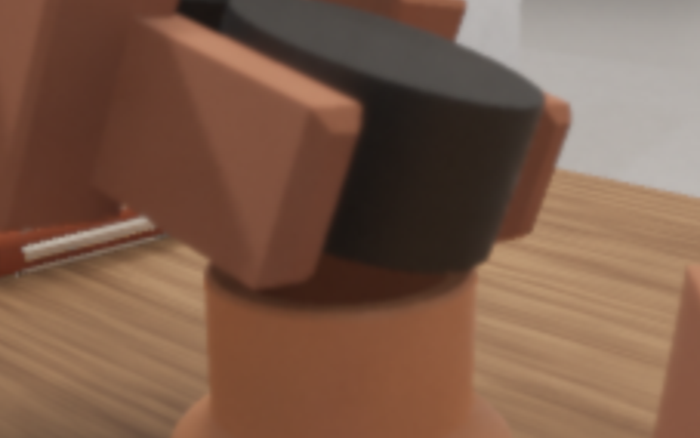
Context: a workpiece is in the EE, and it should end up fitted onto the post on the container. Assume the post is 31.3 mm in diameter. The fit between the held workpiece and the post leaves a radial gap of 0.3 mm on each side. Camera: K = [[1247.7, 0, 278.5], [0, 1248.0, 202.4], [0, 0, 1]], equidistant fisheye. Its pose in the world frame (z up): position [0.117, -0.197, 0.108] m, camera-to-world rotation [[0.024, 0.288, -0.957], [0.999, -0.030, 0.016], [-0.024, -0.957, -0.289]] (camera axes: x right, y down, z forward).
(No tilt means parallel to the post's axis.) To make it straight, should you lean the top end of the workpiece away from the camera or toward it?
away

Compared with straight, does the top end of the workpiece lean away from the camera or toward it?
toward

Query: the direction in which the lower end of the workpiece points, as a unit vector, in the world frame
[-0.05, -0.30, -0.95]

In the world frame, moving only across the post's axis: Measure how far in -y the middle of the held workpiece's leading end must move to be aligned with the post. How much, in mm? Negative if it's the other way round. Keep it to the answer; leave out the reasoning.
-0.1
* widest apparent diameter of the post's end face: 262 px
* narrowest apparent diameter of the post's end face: 89 px

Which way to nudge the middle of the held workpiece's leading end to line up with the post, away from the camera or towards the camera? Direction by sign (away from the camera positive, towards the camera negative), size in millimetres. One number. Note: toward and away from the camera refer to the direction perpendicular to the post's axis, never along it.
-0.1
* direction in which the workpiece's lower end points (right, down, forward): [-0.28, 0.91, 0.32]

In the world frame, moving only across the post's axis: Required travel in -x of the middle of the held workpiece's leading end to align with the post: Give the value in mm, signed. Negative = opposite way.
-0.1
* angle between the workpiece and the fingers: 90°
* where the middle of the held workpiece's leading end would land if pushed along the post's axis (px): (339, 263)

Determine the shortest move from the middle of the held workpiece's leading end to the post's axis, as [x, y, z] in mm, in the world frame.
[0.1, 0.1, 0.0]
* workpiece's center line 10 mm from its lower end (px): (365, 119)

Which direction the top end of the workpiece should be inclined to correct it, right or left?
It should be inclined to the left.

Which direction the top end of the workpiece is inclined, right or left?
It is inclined to the right.
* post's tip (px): (340, 264)
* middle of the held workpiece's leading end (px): (339, 202)
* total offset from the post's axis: 0.1 mm
